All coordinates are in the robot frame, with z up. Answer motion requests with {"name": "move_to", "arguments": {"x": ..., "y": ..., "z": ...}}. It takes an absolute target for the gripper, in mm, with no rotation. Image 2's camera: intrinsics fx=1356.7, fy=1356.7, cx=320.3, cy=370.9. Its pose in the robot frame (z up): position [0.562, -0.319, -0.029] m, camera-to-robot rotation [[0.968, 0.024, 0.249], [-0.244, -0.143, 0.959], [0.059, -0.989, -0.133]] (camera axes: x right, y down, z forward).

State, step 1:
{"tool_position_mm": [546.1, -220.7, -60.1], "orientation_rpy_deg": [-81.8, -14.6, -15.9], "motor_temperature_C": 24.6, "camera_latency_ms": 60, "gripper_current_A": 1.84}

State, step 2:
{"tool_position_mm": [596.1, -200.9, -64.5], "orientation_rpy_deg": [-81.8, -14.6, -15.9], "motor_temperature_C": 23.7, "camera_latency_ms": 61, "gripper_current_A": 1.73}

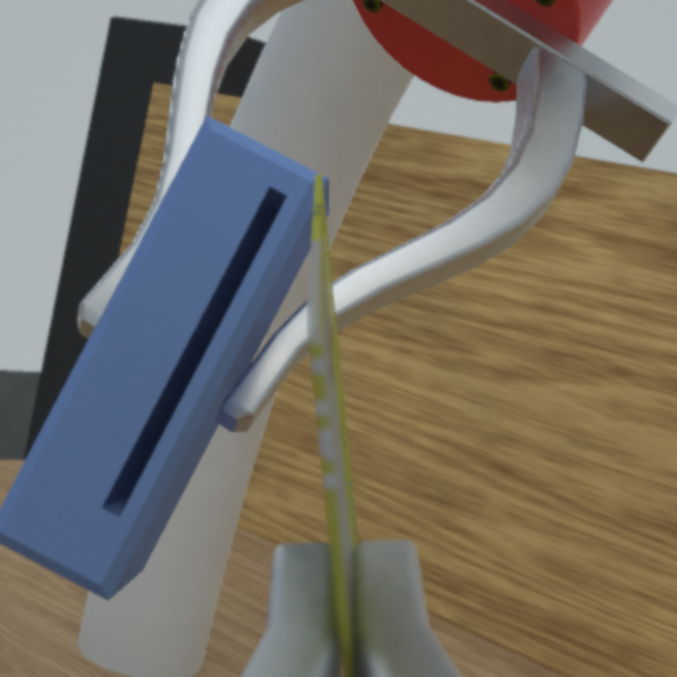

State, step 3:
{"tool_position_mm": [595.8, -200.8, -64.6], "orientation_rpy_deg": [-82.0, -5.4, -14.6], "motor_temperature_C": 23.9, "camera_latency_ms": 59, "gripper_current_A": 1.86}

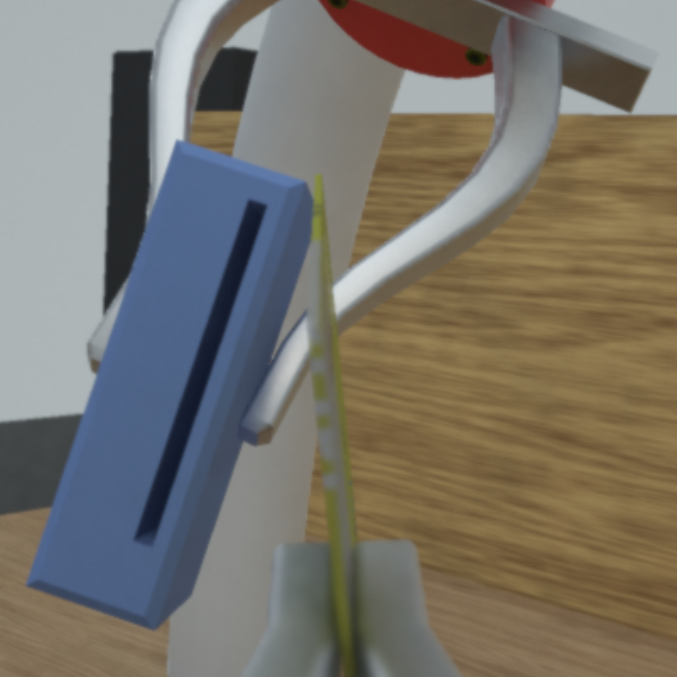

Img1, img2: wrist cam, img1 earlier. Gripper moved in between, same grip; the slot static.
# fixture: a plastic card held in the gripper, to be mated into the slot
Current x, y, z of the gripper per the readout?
[595.8, -200.8, -64.6]
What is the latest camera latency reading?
59 ms
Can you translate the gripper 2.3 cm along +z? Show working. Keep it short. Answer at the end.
Now at [595.8, -200.8, -64.6]
Move by [0.0, 0.0, 23.0]
x: 595.8 + 0.0 = 595.8
y: -200.8 + 0.0 = -200.8
z: -64.6 + 23.0 = -41.6
Answer: {"name": "move_to", "arguments": {"x": 595.8, "y": -200.8, "z": -41.6}}
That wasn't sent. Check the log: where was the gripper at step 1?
[546.1, -220.7, -60.1]
